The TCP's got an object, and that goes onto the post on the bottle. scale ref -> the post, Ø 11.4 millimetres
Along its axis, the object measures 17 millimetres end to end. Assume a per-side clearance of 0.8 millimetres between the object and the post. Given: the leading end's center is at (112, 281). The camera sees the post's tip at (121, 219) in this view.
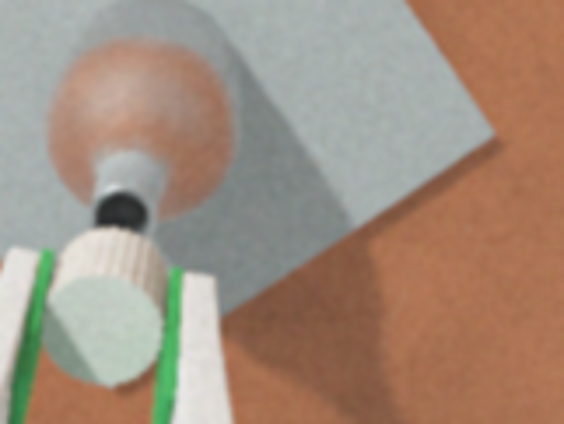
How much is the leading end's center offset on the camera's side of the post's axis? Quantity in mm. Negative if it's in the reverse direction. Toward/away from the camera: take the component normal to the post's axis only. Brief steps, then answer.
Leading end at (112, 281), post at (121, 219)
Gap along the axis ≈ 24.8 mm
Pushed straight on, it lands at (125, 221)
Its miss has a component of 1.9 px further from the camera
Scale that way ≈ 5.52 px/mm
Offset = 1.9 / 5.52 = 0.3 mm
So: -0.3
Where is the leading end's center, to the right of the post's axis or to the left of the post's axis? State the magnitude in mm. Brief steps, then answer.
Leading end at (112, 281), post at (121, 219)
Gap along the axis ≈ 24.8 mm
Pushed straight on, it lands at (125, 221)
Its miss has a component of 4.2 px to the right
Scale that way ≈ 5.93 px/mm
Offset = 4.2 / 5.93 = 0.7 mm
So: right, 0.7 mm
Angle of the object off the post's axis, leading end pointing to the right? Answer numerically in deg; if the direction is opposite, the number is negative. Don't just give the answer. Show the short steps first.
Leading end at (112, 281)
10 mm back along its center line: (105, 309)
If it were straight, that would be at (105, 309)
The difference has a component of 0.0 px to the left
At about 6.95 px/mm, that's 0.0 / 6.95 = 0.0 mm
Its back end leans asin(0.0 / 10) = 0° that way
So: 0
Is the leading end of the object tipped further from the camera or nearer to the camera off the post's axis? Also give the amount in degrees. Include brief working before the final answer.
Leading end at (112, 281)
10 mm back along its center line: (105, 309)
If it were straight, that would be at (105, 309)
The difference has a component of 0.0 px nearer to the camera
At about 6.28 px/mm, that's 0.0 / 6.28 = 0.0 mm
Its back end leans asin(0.0 / 10) = 0° that way
So: 0 degrees
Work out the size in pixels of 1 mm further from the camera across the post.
5.5
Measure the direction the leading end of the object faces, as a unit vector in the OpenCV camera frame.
[0.19, -0.37, 0.91]
